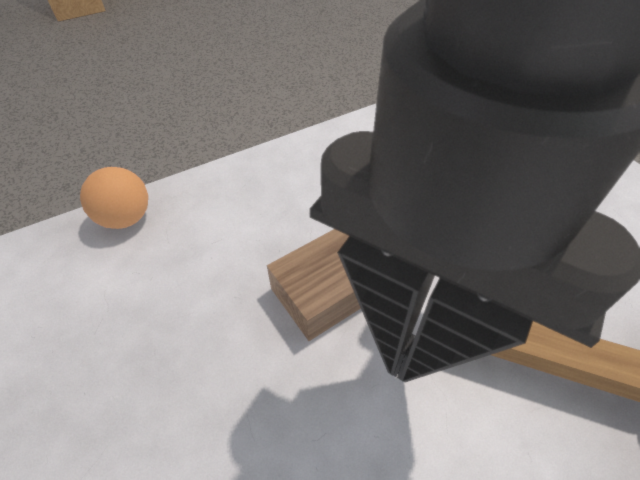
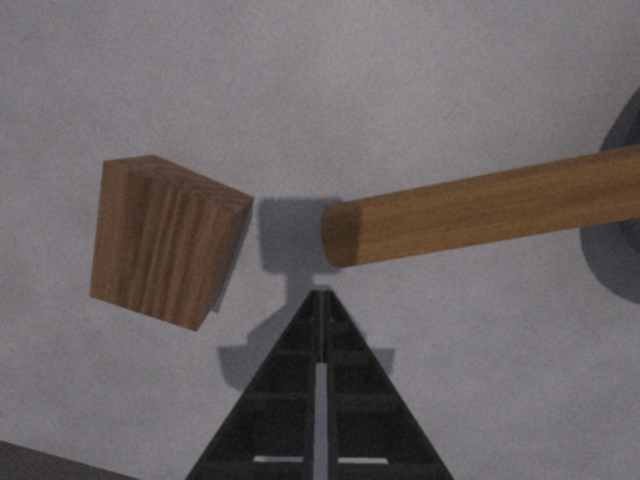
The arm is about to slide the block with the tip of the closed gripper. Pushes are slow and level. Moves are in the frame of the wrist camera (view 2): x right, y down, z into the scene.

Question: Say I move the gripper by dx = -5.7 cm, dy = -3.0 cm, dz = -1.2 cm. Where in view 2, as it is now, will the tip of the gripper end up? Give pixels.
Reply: [191, 239]

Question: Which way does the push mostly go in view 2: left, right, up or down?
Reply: left

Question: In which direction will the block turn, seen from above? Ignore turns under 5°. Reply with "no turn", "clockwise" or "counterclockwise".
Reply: counterclockwise

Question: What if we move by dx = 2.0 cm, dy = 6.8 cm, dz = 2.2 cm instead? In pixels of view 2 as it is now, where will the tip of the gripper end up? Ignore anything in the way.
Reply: [357, 411]
